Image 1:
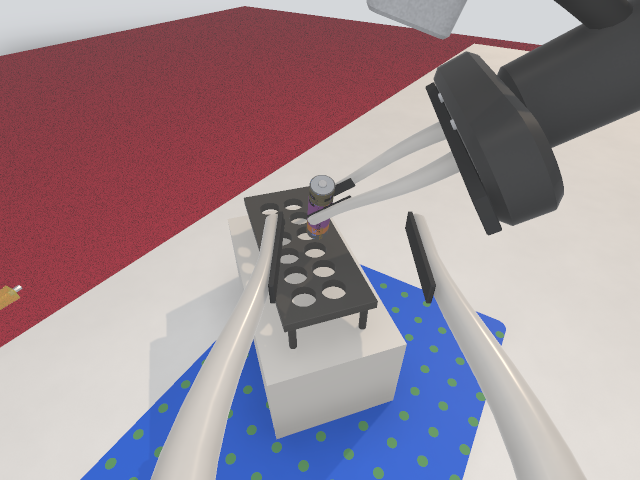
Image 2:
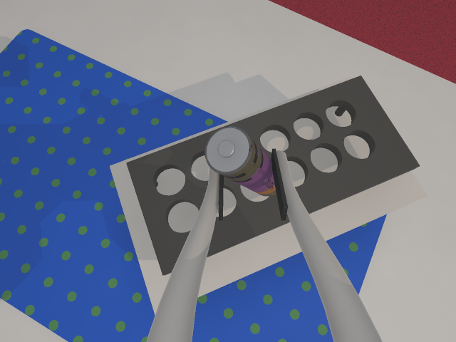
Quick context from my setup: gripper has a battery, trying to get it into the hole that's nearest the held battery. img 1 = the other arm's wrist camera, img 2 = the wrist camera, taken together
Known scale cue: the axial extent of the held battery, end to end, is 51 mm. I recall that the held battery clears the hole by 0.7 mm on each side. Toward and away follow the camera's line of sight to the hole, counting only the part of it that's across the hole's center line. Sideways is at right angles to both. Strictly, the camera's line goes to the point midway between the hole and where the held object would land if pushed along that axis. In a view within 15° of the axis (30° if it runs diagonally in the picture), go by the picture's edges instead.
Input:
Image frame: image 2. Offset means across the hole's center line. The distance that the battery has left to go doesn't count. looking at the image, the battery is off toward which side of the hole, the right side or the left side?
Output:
the right side
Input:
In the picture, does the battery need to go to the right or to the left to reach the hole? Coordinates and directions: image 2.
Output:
It needs to go to the left.
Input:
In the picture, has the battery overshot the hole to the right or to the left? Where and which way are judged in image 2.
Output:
It has overshot to the right.
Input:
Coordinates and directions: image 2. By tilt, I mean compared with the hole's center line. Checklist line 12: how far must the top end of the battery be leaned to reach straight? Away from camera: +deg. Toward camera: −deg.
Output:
13°
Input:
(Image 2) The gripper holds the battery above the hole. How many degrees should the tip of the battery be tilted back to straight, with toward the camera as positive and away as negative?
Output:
+13°
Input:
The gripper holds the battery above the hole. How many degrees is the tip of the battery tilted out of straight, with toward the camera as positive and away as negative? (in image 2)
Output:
-13°
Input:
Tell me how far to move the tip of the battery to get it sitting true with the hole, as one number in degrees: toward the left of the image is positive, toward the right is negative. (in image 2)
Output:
17°
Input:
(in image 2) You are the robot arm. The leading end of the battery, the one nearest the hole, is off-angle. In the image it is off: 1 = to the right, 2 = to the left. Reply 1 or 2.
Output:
1
